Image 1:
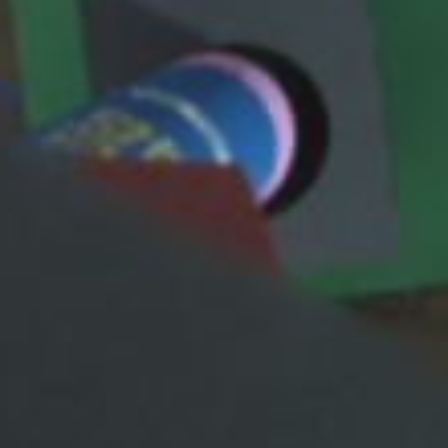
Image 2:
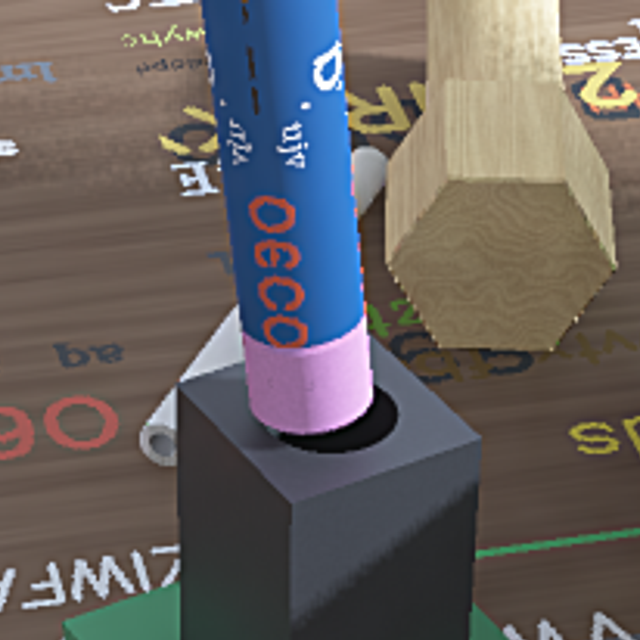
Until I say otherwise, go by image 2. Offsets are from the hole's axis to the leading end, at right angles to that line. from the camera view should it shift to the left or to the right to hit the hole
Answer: to the right
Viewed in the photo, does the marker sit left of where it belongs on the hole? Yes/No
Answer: Yes
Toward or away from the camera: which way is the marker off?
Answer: Toward the camera
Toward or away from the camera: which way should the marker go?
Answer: Away from the camera
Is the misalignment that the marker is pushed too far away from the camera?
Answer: No
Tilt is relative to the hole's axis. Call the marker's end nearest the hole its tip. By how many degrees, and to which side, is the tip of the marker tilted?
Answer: 6° to the right
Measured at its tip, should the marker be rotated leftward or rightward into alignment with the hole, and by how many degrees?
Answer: Leftward, 6°
